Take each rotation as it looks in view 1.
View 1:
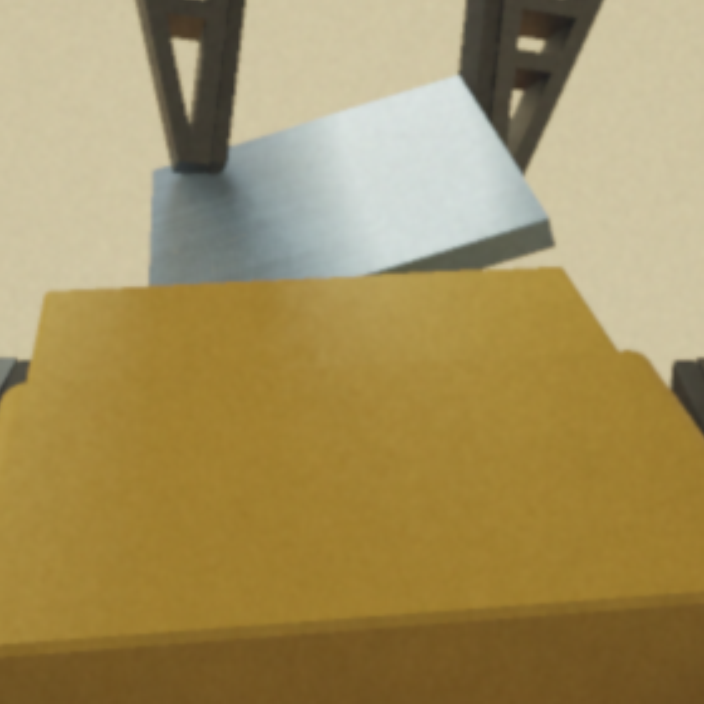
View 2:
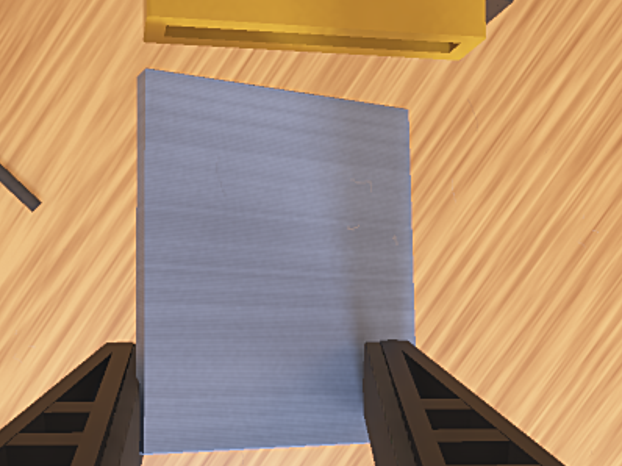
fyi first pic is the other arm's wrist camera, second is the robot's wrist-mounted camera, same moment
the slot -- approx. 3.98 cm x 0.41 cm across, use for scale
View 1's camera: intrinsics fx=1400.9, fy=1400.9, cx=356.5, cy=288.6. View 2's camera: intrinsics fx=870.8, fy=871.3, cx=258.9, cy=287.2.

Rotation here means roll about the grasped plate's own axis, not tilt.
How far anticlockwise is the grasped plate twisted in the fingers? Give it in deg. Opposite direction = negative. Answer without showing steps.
26
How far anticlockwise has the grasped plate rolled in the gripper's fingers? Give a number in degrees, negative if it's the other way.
26
